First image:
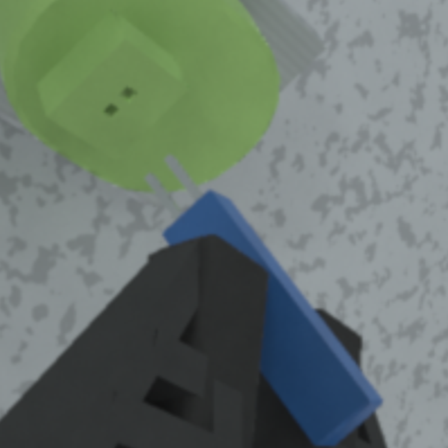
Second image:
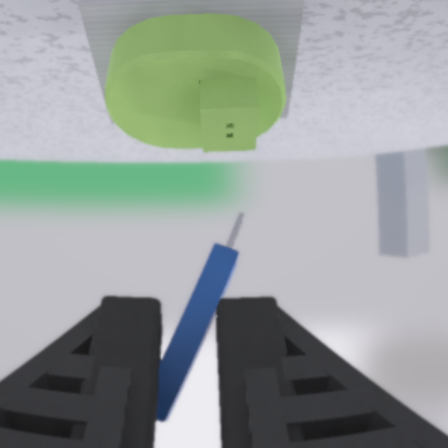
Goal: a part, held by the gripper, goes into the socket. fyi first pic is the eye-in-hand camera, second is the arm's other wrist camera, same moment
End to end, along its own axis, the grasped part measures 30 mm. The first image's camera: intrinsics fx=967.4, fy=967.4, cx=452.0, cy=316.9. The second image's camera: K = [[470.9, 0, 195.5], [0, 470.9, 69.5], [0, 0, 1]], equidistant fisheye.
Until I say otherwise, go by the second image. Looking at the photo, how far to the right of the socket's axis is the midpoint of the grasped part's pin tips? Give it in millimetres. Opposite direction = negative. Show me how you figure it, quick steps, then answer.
Tip at [241, 217], socket at [229, 131]
Gap along the axis ≈ 14.1 mm
Pushed straight in, it lands at [236, 137]
Its miss has a component of 5.9 px to the right
Scale that way ≈ 6.33 px/mm
Offset = 5.9 / 6.33 = 0.9 mm
Answer: 0.9

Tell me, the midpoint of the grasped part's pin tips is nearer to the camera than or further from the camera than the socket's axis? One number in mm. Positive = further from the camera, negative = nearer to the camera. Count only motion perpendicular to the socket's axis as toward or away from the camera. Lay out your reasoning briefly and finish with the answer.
The second image: tip at [241, 217], socket at [229, 131]
The first image: tip at [159, 167], socket at [119, 102]
Let g be the gap along the axis, d the offset away from the second image's camera, and s the offset to the right in the second image
s ≈ 0.9 mm
In the second image it looks 12.5 mm out along the axis: 0.8 g + 0.6 d = 12.5
In the first image it looks 6.5 mm out along the axis: 0.56 g - 0.45 d - 0.69 s = 6.5
Solving: g = 14.2 mm, d = 1.9 mm
Answer: 1.9

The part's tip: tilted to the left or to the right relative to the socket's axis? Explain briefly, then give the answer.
Tip at [241, 217]
20 mm back along its center line: [185, 346]
If it were straight, that would be at [248, 355]
The difference has a component of 62.8 px to the left
At about 8.03 px/mm, that's 62.8 / 8.03 = 7.8 mm
Its tail end leans asin(7.8 / 20) = 23° that way, so its tip points to the right
Answer: Right

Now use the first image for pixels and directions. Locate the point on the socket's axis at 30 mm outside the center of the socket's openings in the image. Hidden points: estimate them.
[200, 299]

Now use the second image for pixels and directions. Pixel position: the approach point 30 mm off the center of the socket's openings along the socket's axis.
[239, 322]

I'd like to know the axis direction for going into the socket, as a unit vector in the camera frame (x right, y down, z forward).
[0.00, -0.72, 0.70]

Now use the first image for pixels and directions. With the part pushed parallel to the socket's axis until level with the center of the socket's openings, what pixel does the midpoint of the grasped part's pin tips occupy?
[124, 84]

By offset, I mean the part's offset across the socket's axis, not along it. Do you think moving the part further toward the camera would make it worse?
Yes

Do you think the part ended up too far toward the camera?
Yes
